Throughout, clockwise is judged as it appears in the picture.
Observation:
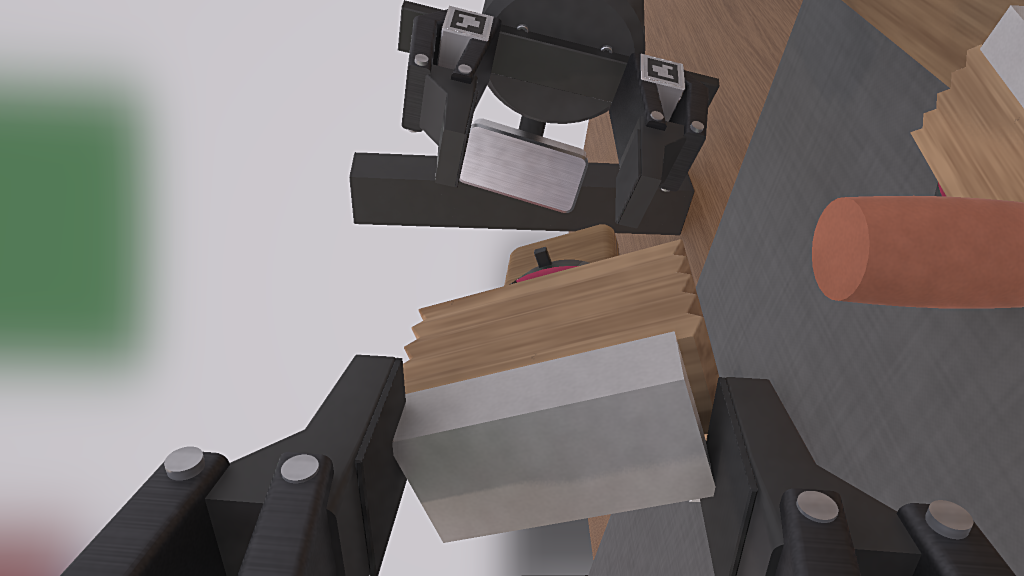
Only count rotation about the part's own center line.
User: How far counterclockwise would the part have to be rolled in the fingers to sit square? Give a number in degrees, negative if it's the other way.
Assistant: -20.1
